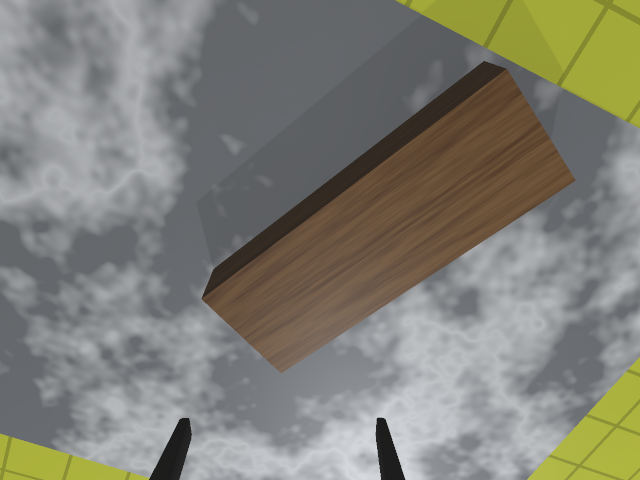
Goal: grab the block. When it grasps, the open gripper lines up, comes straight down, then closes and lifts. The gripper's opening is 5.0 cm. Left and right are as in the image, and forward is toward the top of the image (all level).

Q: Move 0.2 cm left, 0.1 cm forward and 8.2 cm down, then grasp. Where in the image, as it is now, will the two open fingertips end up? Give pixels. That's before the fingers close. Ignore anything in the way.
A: (231, 273) and (351, 273)

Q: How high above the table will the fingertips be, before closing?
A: 1.1 cm

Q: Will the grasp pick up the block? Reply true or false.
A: false

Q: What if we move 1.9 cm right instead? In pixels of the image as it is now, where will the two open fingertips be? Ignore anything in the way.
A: (261, 426) and (447, 426)

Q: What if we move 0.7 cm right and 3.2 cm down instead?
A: (236, 351) and (388, 351)

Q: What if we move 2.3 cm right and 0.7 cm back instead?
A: (275, 446) and (456, 445)

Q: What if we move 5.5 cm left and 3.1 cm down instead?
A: (45, 353) and (198, 353)

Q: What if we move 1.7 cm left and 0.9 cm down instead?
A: (138, 403) and (314, 403)
